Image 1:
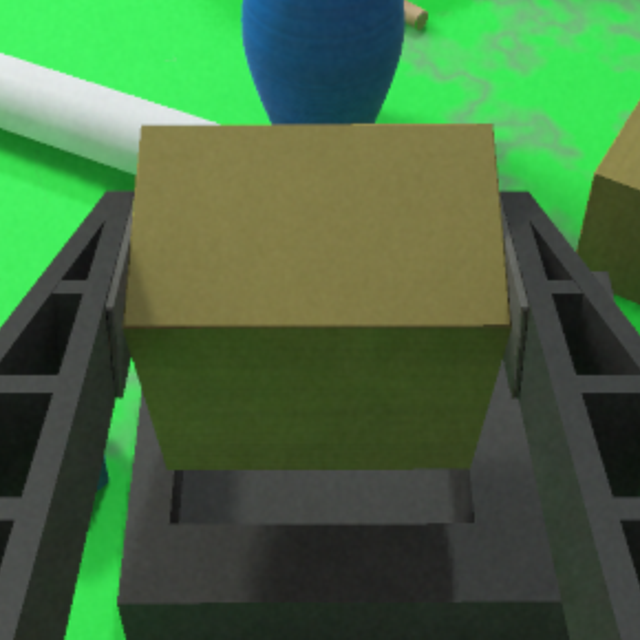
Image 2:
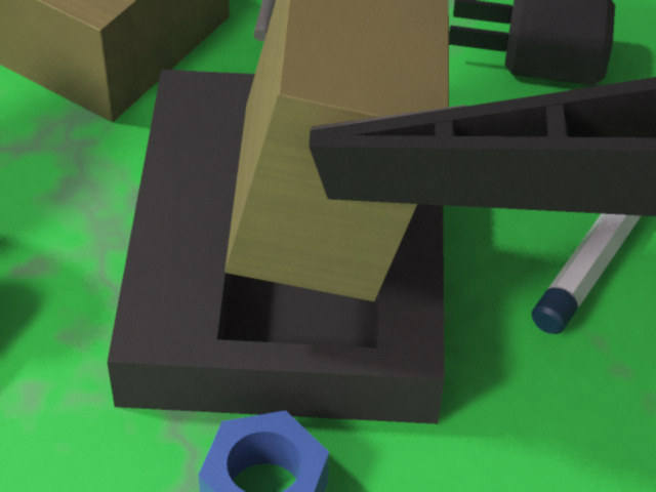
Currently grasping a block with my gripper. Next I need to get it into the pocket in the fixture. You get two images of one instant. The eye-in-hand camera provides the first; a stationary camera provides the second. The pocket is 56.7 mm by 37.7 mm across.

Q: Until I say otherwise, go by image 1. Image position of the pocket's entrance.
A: (321, 438)
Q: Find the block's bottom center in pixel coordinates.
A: (318, 380)
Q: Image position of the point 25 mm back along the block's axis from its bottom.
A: (317, 319)
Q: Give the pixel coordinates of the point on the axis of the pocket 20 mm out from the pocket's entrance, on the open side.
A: (321, 377)
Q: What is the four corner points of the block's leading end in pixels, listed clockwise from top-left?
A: (178, 298), (458, 297), (469, 469), (167, 470)
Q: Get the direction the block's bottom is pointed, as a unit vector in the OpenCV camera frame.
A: [0.00, 0.52, 0.85]
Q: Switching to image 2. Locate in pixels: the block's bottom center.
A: (307, 199)
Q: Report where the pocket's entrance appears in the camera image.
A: (304, 251)
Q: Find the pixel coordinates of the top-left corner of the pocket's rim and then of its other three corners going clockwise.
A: (238, 165), (383, 172), (377, 348), (216, 339)
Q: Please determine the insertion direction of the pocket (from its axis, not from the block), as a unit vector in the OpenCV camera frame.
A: [-0.02, 0.66, 0.75]
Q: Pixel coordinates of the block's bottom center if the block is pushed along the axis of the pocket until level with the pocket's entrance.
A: (306, 253)
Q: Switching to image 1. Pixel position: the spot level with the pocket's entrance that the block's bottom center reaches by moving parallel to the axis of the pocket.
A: (318, 441)
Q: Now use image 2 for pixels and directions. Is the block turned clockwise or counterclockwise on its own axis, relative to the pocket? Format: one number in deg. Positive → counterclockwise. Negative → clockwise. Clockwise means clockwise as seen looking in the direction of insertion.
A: 0
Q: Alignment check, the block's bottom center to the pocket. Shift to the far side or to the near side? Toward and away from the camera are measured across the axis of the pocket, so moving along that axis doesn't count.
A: Far side
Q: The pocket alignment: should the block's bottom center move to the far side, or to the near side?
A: Far side
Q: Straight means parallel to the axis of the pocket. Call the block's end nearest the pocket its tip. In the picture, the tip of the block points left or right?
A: left
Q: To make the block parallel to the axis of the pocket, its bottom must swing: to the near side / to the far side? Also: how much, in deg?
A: 1 deg to the near side
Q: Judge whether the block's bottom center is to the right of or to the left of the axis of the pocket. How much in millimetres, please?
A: 0.6 mm right
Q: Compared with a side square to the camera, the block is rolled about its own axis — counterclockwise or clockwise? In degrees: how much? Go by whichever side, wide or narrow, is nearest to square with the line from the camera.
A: 11 deg counterclockwise
